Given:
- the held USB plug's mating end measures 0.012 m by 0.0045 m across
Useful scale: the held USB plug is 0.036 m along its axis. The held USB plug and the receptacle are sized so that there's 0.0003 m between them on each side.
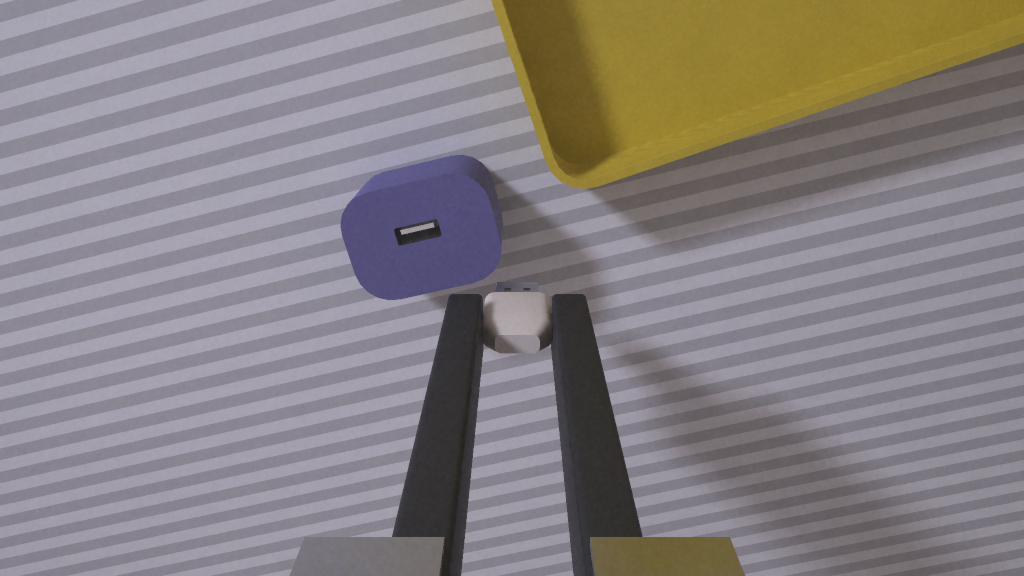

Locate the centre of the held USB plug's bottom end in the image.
[517, 289]
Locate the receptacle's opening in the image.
[417, 232]
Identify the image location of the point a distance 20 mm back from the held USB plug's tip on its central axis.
[517, 317]
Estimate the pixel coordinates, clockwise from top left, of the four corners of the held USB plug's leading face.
[496, 281], [538, 281], [538, 296], [496, 296]
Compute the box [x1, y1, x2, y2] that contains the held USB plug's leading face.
[496, 281, 538, 296]
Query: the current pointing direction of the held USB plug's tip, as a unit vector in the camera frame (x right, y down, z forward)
[0.00, -0.35, 0.94]
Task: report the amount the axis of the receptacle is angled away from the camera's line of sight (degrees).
18
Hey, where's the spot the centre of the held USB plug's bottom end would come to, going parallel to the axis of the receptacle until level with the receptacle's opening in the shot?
[517, 286]
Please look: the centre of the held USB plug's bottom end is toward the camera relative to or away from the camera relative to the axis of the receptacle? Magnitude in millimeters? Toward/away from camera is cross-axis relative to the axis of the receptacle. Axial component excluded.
10.2 mm away
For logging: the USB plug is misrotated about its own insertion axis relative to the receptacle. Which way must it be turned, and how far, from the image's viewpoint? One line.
counterclockwise 13 degrees
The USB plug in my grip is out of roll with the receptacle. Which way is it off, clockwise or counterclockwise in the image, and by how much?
Clockwise, by 13°.
